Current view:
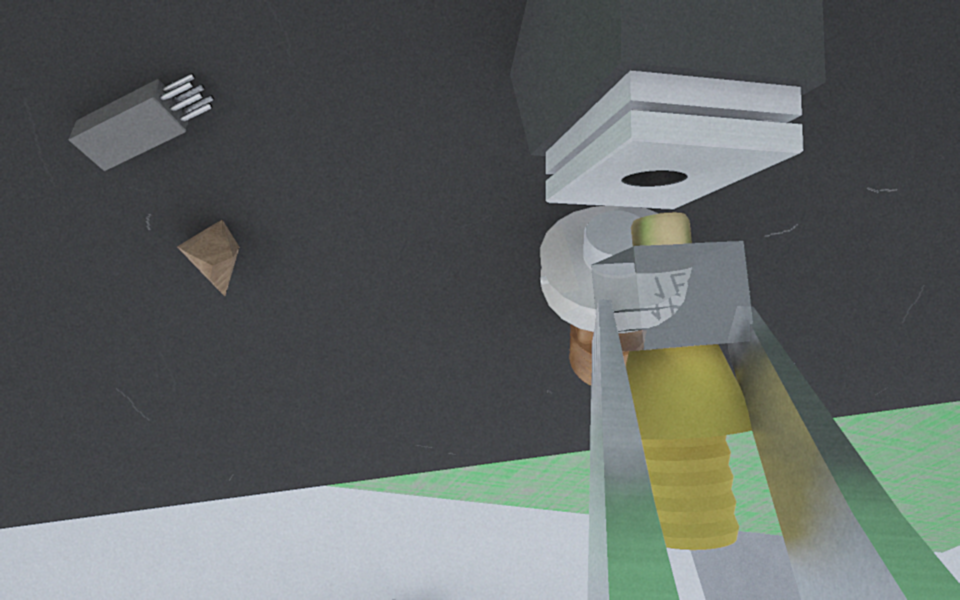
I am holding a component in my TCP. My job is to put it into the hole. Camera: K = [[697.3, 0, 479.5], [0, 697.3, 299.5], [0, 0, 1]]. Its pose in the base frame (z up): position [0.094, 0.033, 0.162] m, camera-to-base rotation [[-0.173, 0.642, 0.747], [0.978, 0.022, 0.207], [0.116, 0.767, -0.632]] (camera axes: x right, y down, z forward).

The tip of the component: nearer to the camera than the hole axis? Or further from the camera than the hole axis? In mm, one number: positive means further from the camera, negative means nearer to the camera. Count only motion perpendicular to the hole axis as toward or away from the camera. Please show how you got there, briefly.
Leading end at (659, 218), hole at (654, 178)
Gap along the axis ≈ 9.3 mm
Pushed straight in, it lands at (658, 171)
Its miss has a component of 7.7 px nearer to the camera
Scale that way ≈ 1.32 px/mm
Offset = 7.7 / 1.32 = 5.8 mm
So: -5.8
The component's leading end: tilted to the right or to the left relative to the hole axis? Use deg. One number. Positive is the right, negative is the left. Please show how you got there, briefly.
Leading end at (659, 218)
50 mm back along its center line: (687, 485)
If it were straight, that would be at (663, 486)
The difference has a component of 23.6 px to the right
At about 5.64 px/mm, that's 23.6 / 5.64 = 4.2 mm
Its rear end leans asin(4.2 / 50) = 5° that way, so its leading end points to the left
So: -5
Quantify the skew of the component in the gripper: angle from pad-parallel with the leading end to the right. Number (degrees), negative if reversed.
-8
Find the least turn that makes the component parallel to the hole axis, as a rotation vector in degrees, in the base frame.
[4, 1, -3]
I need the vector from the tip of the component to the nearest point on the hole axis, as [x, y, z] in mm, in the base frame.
[4.5, 1.9, -3.2]
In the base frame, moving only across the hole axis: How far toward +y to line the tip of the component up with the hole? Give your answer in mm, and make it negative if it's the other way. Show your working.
Move to the right ≈ -0.8 mm, along [-0.36, 0.90, 0.26]
Move further from the camera ≈ 5.8 mm, along [0.73, 0.44, -0.52]
y: -0.8 × 0.9 + 5.8 × 0.44 = 1.8 mm
So: 1.8
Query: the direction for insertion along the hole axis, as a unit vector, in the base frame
[-0.58, 0.00, -0.82]
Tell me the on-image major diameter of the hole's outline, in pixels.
64
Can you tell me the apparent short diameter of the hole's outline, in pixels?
16
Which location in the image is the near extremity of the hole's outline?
(653, 170)
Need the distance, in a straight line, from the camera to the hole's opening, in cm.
14.6 cm
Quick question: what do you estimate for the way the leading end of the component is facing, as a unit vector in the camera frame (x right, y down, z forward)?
[-0.08, -0.99, 0.09]
